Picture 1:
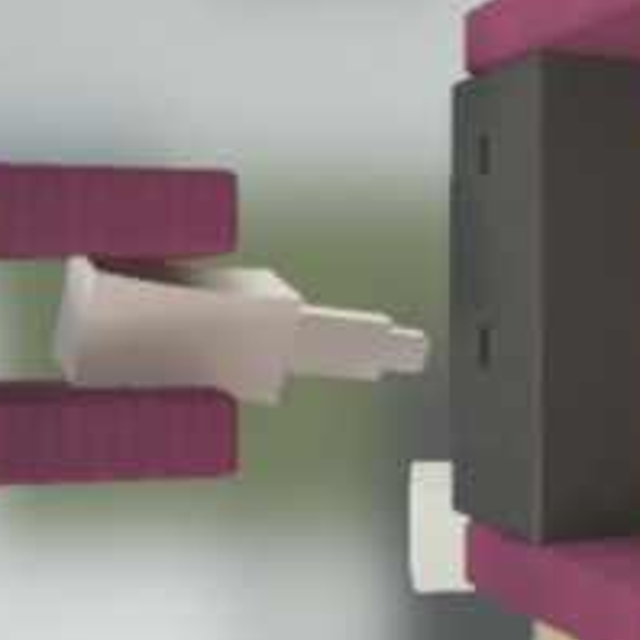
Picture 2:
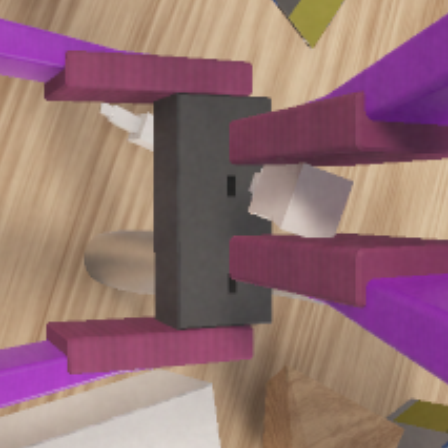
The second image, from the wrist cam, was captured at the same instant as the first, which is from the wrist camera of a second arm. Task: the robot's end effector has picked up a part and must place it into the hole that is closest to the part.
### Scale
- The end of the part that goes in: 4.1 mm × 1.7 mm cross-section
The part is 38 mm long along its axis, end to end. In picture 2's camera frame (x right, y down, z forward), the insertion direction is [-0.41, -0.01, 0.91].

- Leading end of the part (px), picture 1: (424, 352)
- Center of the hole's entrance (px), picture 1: (484, 346)
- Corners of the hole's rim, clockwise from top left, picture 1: (480, 326), (488, 326), (488, 367), (480, 366)
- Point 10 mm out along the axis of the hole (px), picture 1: (394, 348)
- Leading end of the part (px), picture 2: (254, 182)
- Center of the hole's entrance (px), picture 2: (231, 186)
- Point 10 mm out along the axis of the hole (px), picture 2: (252, 185)
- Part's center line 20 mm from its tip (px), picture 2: (284, 193)
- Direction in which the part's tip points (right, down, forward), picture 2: [-0.25, -0.12, 0.96]
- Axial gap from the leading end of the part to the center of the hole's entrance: 0.0057 m
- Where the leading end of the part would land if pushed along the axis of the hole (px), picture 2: (243, 183)
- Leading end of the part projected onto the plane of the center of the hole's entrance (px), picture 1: (473, 351)
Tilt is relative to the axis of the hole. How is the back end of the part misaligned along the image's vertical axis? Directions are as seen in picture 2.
Tilted down
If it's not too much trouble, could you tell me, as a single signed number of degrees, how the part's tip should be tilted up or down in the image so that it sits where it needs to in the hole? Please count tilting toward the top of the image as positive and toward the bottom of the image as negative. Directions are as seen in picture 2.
-6°
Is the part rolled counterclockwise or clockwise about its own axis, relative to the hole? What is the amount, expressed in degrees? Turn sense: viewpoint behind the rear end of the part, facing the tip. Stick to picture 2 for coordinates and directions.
Hard to tell from this view: probably between 28° clockwise and 0°. I'd look again from closer, or from another side.
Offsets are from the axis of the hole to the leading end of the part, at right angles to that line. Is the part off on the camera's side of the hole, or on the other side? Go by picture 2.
the other side
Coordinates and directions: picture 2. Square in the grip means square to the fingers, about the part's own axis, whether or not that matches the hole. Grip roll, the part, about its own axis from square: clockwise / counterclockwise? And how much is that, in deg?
Unclear from this view: somewhere between 32° clockwise and 4° clockwise. I'd look again from closer, or from another side.
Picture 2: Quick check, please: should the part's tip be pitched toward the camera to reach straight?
Yes
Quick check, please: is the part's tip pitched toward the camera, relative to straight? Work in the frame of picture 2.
No
